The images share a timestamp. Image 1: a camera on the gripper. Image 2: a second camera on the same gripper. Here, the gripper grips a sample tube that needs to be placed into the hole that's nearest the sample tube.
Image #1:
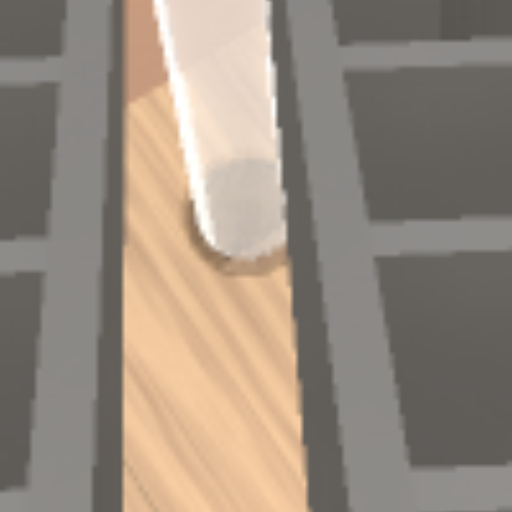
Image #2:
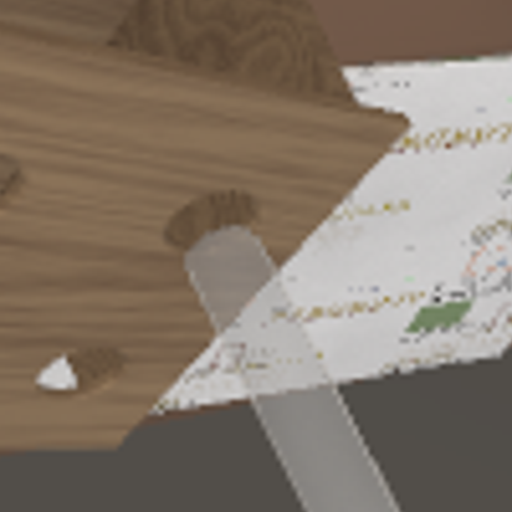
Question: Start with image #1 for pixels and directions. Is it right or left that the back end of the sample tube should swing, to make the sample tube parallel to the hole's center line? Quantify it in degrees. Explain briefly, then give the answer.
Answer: Tip at [247, 214]
30 mm back along its center line: [224, 62]
If it were straight, that would be at [241, 62]
The difference has a component of 17.5 px left
At about 14.01 px/mm, that's 17.5 / 14.01 = 1.2 mm
Its back end leans asin(1.2 / 30) = 2° that way, so its tip points right
Answer: 2° right

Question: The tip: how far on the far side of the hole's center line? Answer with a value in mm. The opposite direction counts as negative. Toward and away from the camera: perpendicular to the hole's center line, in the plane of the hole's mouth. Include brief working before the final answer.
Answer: Image #1: tip at [247, 214], hole at [247, 212]
Image #2: tip at [220, 249], hole at [212, 224]
Let g be the gap along the axis, d the offset away from image #1's camera, and s the offset to the right in image #1
s ≈ 0.0 mm
In image #1 it looks -0.1 mm out along the axis: 0.35 g + 0.94 d = -0.1
In image #2 it looks 2.6 mm out along the axis: 0.85 g + 0.51 d + 0.1 s = 2.6
Solving: g = 4.0 mm, d = -1.6 mm
Answer: -1.6
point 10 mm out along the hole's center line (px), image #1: [245, 167]
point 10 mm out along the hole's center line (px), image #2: [248, 303]
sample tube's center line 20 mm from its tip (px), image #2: [300, 408]
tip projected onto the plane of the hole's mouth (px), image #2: [206, 217]
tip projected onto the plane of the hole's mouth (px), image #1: [247, 231]
